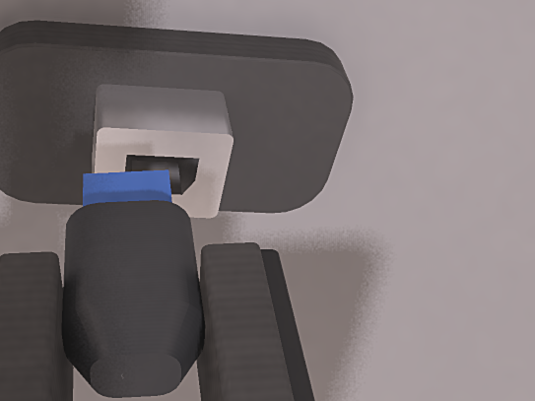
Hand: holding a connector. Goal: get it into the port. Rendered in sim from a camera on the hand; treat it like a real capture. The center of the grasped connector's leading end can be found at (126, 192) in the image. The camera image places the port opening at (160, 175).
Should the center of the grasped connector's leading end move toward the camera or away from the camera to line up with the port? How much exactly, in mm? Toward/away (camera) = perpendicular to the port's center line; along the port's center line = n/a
away, 13.5 mm
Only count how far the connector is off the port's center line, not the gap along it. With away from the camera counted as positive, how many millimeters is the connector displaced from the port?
-13.5 mm
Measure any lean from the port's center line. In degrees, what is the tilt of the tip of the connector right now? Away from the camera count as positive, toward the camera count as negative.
+2°
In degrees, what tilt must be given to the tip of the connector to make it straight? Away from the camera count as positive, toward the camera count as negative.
-2°
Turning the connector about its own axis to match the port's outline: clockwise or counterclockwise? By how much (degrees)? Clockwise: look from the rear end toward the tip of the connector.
clockwise, 7 deg
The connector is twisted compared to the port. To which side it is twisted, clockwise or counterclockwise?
Counterclockwise
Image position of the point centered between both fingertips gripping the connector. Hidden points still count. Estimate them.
(132, 311)
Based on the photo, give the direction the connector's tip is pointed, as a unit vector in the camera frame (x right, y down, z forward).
[-0.06, -0.70, 0.72]
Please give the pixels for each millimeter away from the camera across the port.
4.3
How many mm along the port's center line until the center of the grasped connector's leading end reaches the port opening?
20.2 mm
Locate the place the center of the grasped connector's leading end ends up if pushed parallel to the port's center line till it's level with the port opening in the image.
(122, 115)
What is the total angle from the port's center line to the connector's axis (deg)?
2 deg
